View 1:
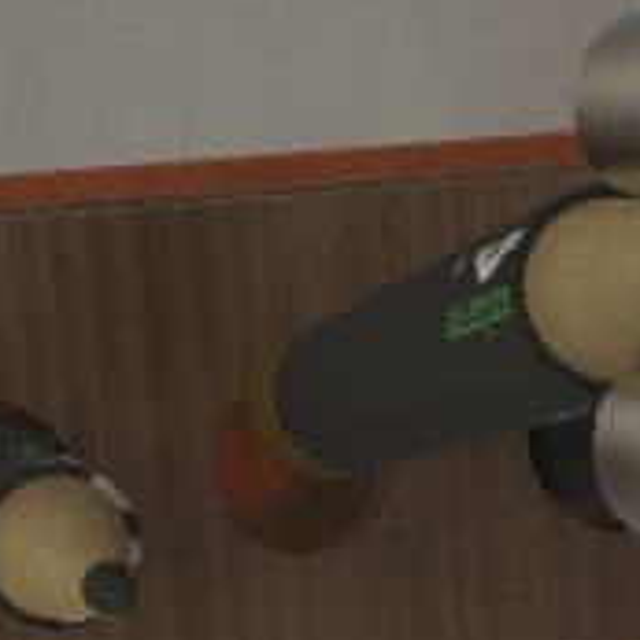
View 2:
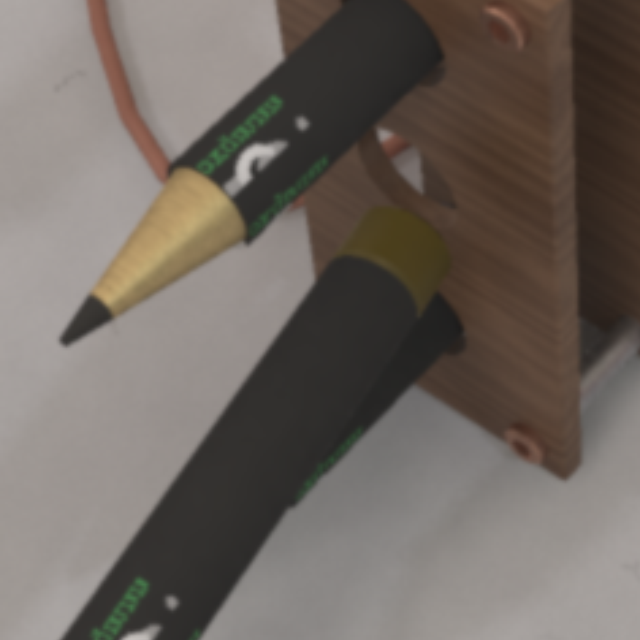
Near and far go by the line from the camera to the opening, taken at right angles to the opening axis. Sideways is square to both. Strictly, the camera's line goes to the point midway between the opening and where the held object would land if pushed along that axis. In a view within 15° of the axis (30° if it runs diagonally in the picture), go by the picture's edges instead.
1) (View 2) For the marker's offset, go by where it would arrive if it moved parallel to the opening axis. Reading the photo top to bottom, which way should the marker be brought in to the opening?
Toward the top
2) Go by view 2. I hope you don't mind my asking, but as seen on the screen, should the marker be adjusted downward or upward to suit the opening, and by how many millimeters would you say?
Upward, 5.2 mm
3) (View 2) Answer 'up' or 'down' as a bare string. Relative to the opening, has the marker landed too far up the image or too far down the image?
down
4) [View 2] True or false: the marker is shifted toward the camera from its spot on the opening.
True
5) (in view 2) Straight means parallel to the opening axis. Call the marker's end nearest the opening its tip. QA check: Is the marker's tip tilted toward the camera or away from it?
The tip is tilted 7.9° away from the camera.
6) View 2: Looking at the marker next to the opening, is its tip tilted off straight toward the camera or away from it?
Its tip is tilted off away from the camera.
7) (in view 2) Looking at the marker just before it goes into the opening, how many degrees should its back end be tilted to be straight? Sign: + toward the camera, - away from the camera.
-7.9°
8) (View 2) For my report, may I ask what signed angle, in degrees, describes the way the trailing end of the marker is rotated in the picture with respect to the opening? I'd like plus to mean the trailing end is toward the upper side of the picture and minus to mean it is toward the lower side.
-8.7°
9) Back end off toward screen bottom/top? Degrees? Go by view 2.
Toward screen bottom, 8.7°
